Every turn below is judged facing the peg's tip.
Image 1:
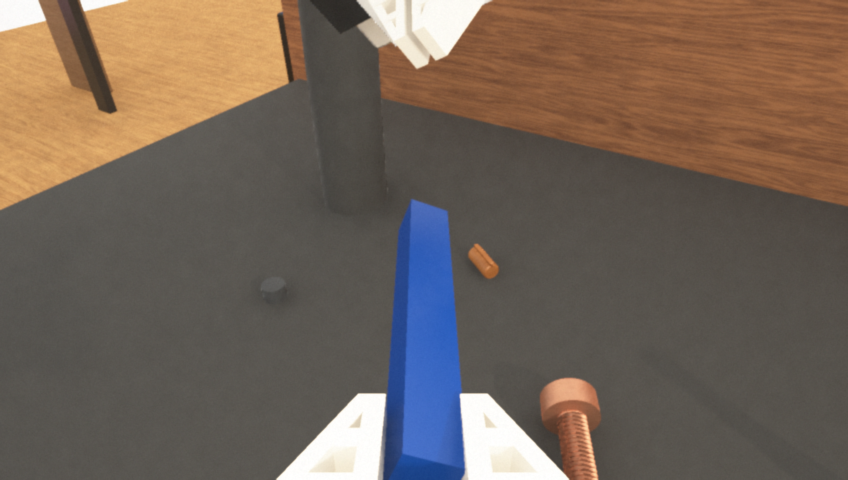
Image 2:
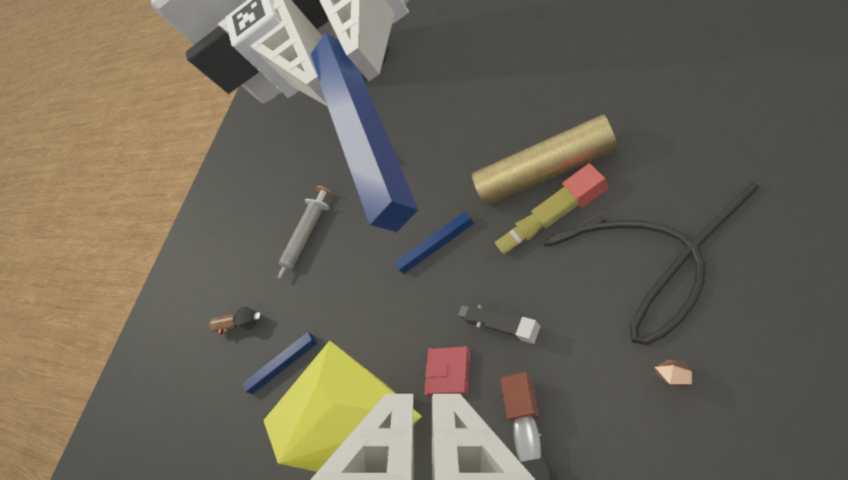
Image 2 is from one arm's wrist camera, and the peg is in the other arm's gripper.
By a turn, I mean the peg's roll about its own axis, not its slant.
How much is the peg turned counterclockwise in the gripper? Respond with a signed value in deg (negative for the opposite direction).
21

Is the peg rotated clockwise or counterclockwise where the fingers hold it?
counterclockwise
